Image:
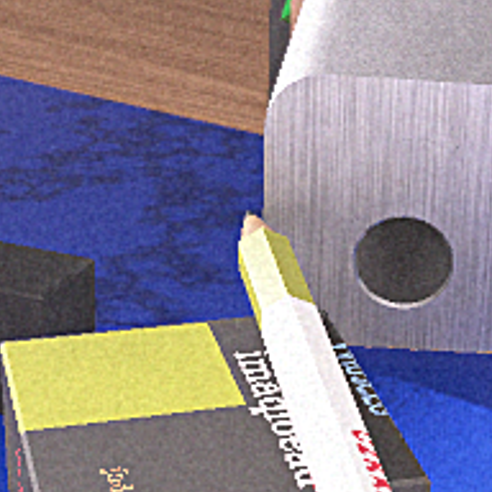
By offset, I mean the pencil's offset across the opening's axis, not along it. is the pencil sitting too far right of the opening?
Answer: no

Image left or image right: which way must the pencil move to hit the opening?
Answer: Image right

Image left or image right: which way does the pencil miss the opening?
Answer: Image left

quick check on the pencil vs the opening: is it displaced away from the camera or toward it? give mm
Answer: toward the camera, 4 mm

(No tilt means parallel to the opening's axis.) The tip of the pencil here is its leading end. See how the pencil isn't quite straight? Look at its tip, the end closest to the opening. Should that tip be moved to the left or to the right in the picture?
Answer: Right

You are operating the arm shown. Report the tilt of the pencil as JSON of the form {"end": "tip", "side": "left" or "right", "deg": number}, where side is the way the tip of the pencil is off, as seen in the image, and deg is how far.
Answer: {"end": "tip", "side": "left", "deg": 17}
